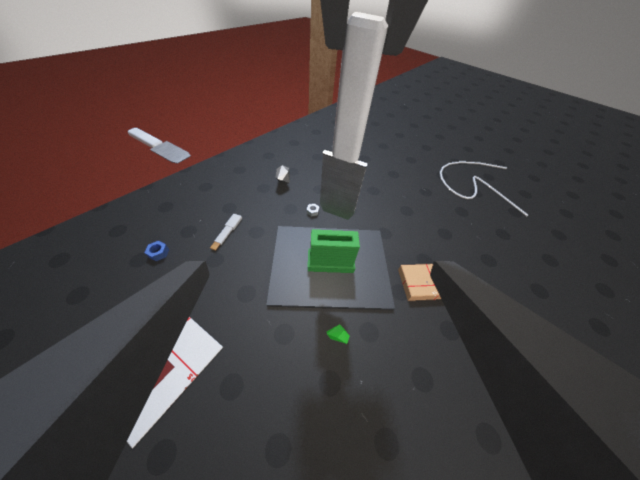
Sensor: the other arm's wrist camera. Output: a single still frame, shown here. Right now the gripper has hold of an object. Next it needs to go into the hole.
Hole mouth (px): (335, 237)
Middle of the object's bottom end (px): (335, 214)
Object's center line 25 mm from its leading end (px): (339, 192)
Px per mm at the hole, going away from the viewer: 0.9
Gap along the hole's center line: 2.7 cm
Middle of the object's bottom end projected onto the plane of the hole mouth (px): (332, 236)
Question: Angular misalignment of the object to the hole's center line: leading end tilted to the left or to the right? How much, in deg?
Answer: 0 degrees
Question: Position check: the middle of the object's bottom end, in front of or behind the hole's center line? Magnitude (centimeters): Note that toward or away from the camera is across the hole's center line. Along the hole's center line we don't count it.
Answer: Behind, 0.1 cm
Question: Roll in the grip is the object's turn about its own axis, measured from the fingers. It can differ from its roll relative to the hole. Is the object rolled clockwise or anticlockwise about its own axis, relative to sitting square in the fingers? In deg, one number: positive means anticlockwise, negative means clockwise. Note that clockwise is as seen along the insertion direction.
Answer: -22
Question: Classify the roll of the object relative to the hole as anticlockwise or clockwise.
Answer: Clockwise
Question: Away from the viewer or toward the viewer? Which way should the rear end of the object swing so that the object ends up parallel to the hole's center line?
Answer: Away
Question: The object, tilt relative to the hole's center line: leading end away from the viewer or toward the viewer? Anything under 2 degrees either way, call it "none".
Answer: Away
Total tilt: 5 degrees
